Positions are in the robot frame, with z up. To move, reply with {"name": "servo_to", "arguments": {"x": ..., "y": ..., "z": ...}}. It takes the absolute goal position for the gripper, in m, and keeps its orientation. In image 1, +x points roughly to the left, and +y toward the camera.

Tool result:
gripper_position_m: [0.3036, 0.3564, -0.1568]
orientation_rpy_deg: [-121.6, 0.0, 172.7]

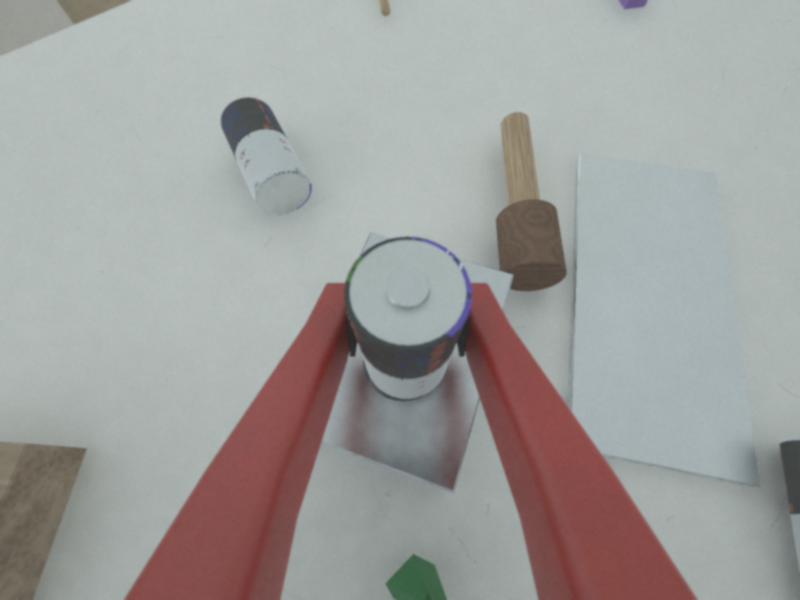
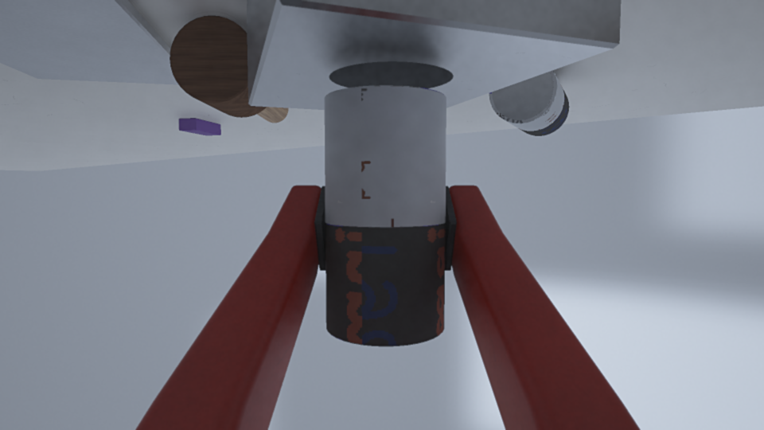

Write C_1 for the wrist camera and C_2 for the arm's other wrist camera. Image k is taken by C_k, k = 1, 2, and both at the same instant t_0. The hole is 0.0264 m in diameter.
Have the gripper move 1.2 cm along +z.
{"name": "servo_to", "arguments": {"x": 0.3036, "y": 0.3564, "z": -0.1448}}
